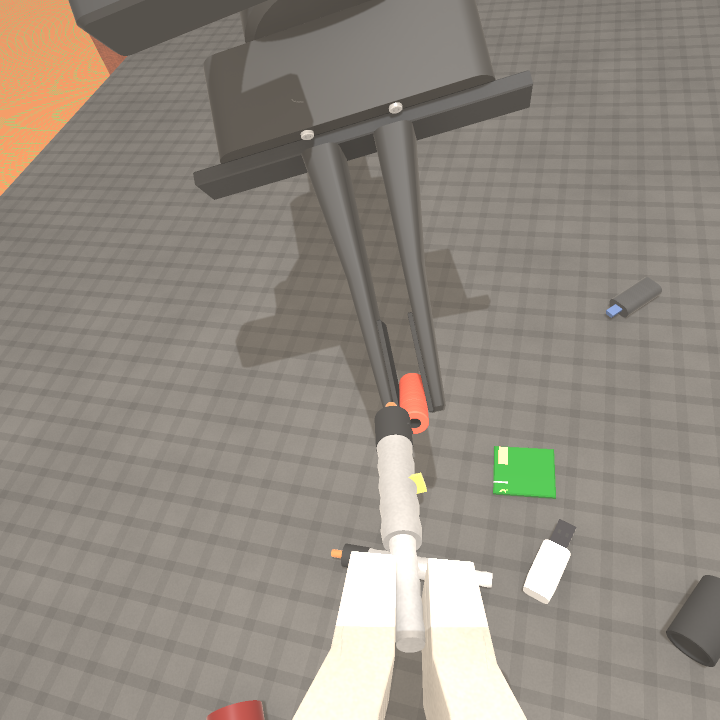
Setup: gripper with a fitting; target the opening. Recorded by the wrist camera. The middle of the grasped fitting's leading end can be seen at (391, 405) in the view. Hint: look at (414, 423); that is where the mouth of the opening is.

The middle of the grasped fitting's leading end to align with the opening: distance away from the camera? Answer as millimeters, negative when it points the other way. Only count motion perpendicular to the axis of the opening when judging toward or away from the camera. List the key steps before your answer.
Tip at (391, 405), opening at (414, 423)
Gap along the axis ≈ 12.3 mm
Pushed straight in, it lands at (390, 382)
Its miss has a component of 41.0 px nearer to the camera
Scale that way ≈ 2.43 px/mm
Offset = 41.0 / 2.43 = 16.9 mm
So: 16.9
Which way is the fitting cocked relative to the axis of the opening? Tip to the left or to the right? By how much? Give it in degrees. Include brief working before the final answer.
Tip at (391, 405)
50 mm back along its center line: (402, 542)
If it were straight, that would be at (392, 532)
The difference has a component of 9.8 px to the right
At about 4.21 px/mm, that's 9.8 / 4.21 = 2.3 mm
Its back end leans asin(2.3 / 50) = 3° that way, so its tip points to the left
So: left, 3 deg
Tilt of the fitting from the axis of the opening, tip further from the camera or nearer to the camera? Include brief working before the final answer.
If it were straight, the fitting would be seen about 37° from end-on
It's seen about 41° from end-on
Its back end leans 41 - 37 = 4° further from the camera, so its tip points nearer to the camera
So: nearer
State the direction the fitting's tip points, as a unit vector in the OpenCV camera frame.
[-0.01, -0.59, 0.81]
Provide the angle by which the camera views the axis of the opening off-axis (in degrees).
38 deg
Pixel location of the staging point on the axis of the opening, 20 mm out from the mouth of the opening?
(417, 463)
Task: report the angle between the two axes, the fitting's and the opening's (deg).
5 deg
